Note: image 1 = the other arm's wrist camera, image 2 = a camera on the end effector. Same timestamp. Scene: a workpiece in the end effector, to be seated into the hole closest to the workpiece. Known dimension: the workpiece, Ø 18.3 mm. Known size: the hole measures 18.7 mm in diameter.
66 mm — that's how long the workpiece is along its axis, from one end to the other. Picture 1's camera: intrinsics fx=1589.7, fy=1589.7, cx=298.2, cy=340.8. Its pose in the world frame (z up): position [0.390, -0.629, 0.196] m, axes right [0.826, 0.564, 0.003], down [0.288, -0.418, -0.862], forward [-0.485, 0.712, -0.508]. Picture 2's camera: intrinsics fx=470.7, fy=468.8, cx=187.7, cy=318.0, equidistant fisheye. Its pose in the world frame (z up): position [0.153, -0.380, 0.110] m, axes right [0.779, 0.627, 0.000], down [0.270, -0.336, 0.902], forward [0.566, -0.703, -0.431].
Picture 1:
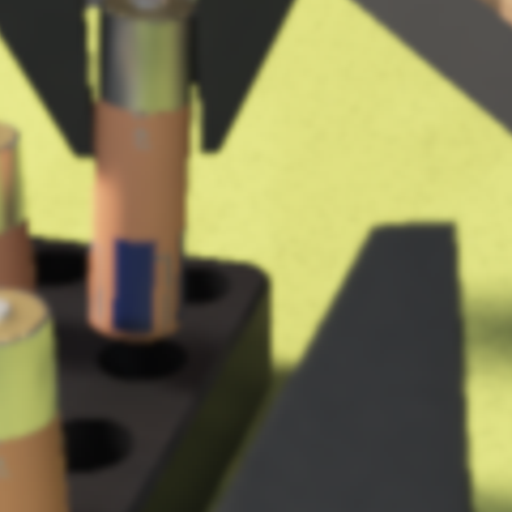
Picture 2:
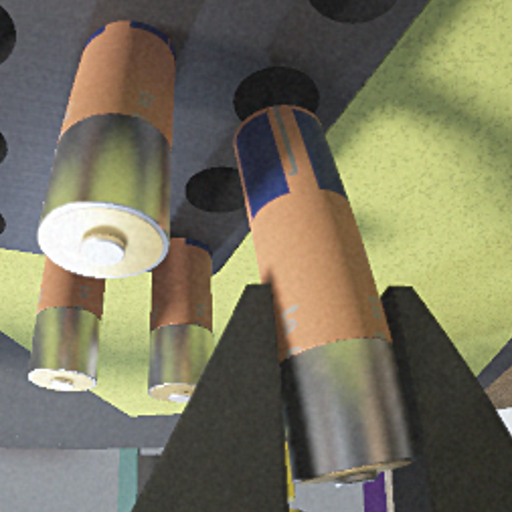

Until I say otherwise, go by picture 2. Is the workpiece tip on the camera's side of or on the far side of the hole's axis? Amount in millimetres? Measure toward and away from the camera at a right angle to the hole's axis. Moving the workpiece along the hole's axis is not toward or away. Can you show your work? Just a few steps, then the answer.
Picture 2: tip at [278, 138], hole at [276, 101]
Picture 1: tip at [135, 317], hole at [142, 358]
Let g be the gap along the axis, d the offset away from picture 2's camera, and s the offset to the right in picture 2
s ≈ -1.2 mm
In picture 2 it looks 7.5 mm out along the axis: 0.63 g + 0.78 d + 0.01 s = 7.5
In picture 1 it looks 8.2 mm out along the axis: 0.86 g - 0.5 d + 0.13 s = 8.2
Solving: g = 10.4 mm, d = 1.2 mm
=> Far side, 1.2 mm

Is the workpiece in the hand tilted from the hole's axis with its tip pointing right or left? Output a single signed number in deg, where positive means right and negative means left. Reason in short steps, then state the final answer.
Tip at [278, 138]
50 mm back along its center line: [337, 375]
If it were straight, that would be at [311, 377]
The difference has a component of 27.0 px right
At about 6.66 px/mm, that's 27.0 / 6.66 = 4.1 mm
Its rear end leans asin(4.1 / 50) = 5° that way, so its tip points left
=> -5
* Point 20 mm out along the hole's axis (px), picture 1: [137, 271]
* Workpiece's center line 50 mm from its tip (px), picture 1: [145, 81]
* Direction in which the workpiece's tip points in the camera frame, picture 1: [-0.09, 0.86, 0.50]
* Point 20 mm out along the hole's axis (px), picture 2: [289, 166]
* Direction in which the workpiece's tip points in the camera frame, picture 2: [-0.09, -0.90, 0.43]
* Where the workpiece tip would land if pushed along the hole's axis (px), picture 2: [272, 106]
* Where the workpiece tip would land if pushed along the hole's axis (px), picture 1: [138, 362]
